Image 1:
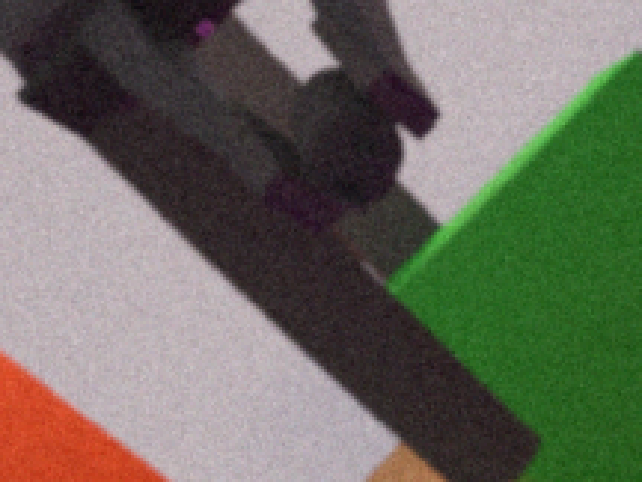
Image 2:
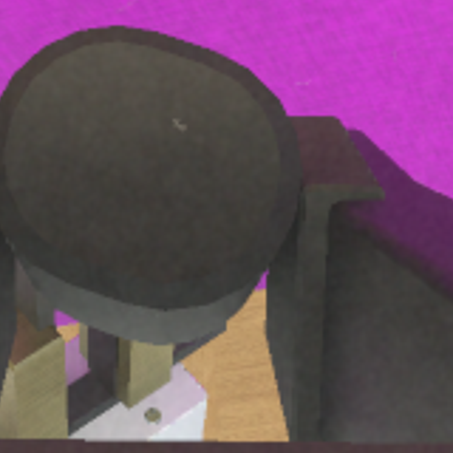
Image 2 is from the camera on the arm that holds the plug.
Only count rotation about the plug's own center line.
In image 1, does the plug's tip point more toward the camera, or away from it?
toward
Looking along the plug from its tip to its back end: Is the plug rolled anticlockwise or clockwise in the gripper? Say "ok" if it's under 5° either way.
anticlockwise
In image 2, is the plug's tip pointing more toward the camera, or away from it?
away
